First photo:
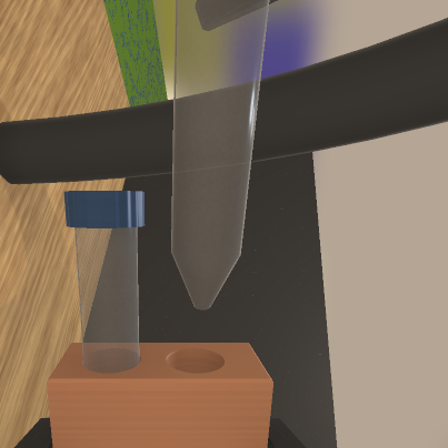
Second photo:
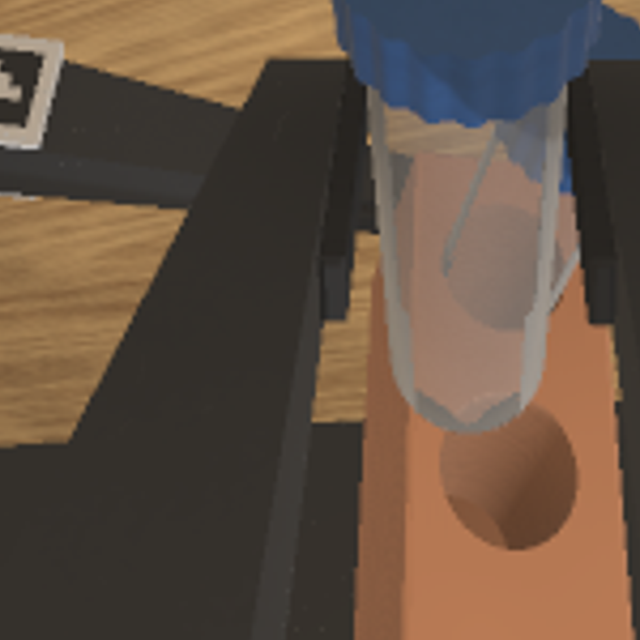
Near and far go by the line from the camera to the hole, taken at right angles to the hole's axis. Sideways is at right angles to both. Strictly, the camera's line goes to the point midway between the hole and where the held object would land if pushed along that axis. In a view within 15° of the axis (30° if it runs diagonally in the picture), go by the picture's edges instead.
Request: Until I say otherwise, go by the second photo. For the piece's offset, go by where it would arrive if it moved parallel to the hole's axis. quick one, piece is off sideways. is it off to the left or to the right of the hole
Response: to the left

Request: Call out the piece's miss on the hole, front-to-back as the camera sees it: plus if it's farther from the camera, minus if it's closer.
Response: -5 mm

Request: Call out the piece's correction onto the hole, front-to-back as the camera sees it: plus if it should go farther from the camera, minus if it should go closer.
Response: +5 mm

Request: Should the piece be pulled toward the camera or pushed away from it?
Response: pushed

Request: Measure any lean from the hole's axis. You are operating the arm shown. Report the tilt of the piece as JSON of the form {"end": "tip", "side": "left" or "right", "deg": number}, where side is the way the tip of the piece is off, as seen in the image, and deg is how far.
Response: {"end": "tip", "side": "right", "deg": 10}

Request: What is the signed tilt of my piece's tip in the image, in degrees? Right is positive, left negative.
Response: 10°
